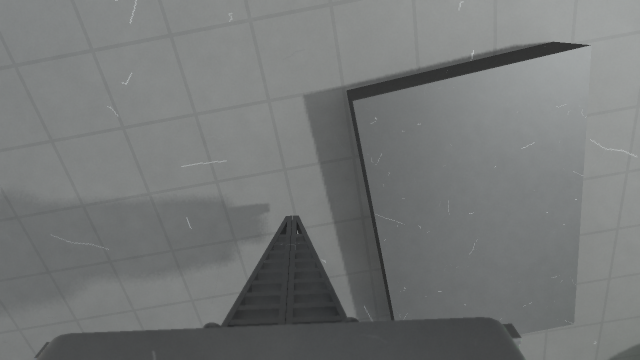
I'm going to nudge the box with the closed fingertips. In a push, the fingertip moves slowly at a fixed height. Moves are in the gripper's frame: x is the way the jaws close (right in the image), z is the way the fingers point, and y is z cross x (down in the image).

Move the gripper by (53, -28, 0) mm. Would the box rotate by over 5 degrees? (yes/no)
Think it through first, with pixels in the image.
The push goes from (292, 220) to (413, 158).
In the image, it goes mostly right.
The center of mass is at (469, 216). Projected to the push's height, it's at (474, 222).
The push's line passes above the center of mass.
Pushing right, above the center of mass, turns it clockwise.
Answer: yes

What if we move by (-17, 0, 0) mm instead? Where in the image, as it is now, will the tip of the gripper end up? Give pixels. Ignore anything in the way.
(255, 221)

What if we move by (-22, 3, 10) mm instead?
(248, 216)
